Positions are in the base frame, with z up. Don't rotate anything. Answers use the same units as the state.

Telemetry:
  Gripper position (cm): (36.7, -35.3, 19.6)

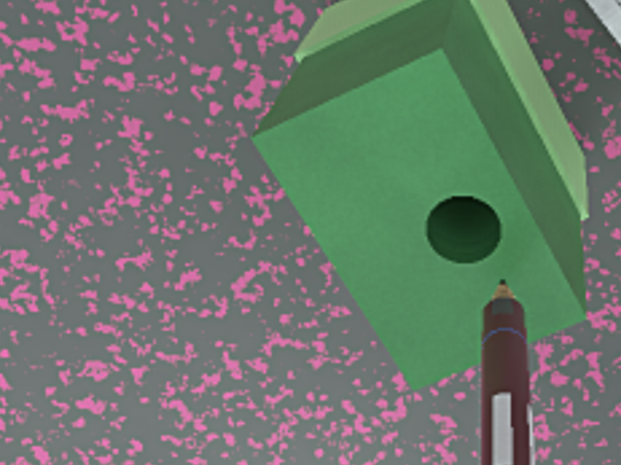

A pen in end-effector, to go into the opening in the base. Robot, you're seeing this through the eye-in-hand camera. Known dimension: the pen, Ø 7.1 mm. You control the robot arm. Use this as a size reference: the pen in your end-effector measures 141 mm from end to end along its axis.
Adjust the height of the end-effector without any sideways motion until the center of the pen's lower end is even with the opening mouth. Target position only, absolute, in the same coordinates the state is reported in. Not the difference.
(36.7, -35.3, 19.6)
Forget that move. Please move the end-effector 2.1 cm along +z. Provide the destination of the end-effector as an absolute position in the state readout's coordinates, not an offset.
(36.7, -35.3, 21.7)
